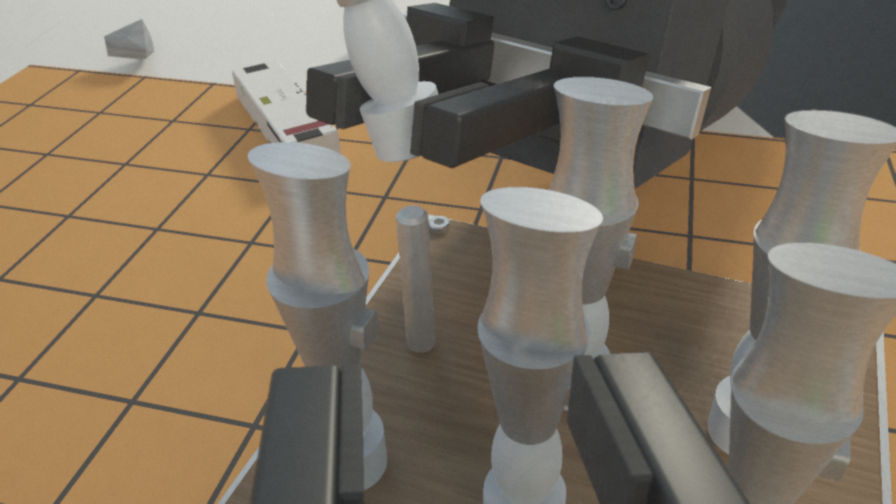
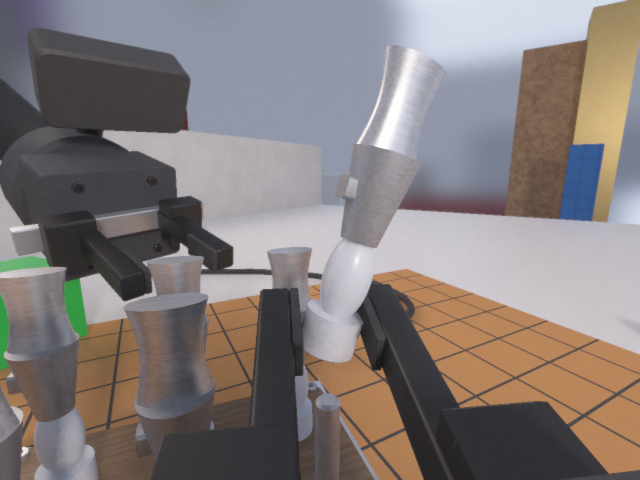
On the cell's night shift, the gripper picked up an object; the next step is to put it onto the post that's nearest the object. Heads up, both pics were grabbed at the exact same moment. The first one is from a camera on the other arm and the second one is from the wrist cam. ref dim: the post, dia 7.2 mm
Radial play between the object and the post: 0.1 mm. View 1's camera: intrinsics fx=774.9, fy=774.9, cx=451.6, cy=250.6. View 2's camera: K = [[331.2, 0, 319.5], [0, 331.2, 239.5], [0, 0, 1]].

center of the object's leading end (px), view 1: (413, 144)
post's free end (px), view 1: (411, 212)
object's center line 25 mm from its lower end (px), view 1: (374, 27)
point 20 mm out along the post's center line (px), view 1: (406, 132)
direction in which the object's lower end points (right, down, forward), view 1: [0.28, 0.84, 0.47]
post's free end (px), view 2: (327, 399)
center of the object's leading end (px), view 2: (324, 346)
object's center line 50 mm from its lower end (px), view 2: (381, 171)
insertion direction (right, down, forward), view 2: [0.00, 0.98, 0.20]
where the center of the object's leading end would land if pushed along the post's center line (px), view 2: (324, 401)
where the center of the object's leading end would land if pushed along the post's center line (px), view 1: (417, 212)
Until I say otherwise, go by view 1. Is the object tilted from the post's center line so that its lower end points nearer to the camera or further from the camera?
nearer
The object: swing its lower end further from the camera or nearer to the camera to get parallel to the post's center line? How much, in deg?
further, 10 deg
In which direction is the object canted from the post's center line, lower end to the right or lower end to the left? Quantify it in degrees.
right, 14 deg
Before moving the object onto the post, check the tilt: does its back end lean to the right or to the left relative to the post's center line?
left
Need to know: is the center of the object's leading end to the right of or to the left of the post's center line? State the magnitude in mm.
right, 1.3 mm
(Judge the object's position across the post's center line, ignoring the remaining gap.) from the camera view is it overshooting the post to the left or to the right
to the right
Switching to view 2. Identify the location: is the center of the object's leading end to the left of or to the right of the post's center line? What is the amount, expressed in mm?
left, 1.0 mm
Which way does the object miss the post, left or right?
left
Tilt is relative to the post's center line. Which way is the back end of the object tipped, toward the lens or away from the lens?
Away from the lens
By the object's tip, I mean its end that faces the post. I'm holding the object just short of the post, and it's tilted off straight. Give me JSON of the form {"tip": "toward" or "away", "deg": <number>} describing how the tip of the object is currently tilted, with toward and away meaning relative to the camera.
{"tip": "toward", "deg": 4}
